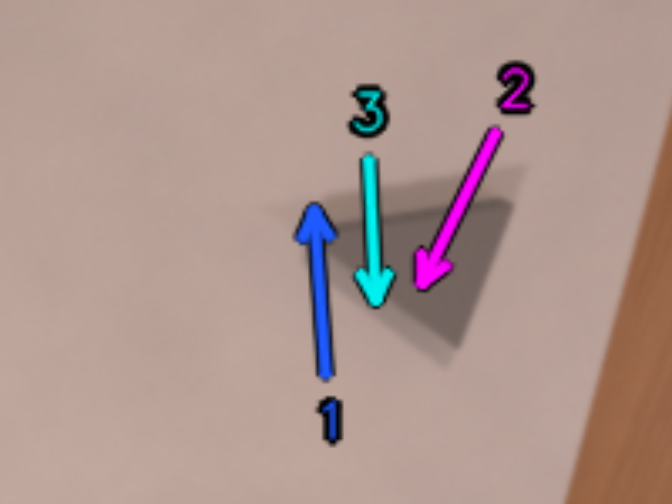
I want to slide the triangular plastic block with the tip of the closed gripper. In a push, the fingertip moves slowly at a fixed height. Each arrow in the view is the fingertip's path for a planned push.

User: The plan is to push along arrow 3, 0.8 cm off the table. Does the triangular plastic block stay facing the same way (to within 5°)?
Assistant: No.
